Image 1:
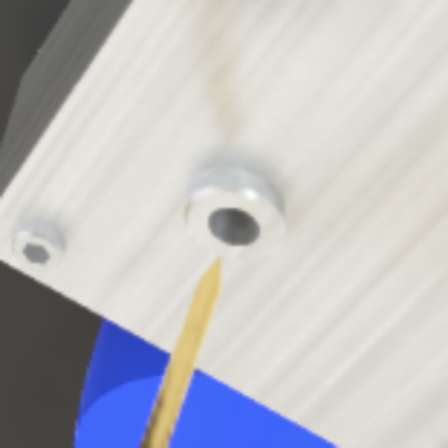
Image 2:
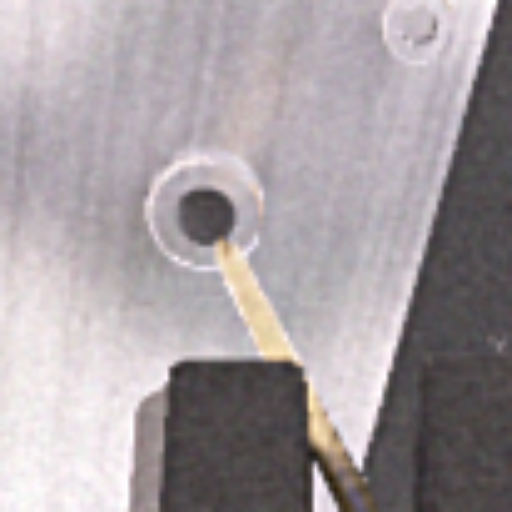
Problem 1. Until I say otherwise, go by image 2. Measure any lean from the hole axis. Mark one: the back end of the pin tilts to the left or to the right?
right
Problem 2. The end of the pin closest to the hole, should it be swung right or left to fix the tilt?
It should be swung right.
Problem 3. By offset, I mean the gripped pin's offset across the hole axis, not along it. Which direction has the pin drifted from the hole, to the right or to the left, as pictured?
It has drifted to the right.
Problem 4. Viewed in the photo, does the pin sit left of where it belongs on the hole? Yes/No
No
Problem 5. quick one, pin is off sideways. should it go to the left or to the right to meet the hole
to the left
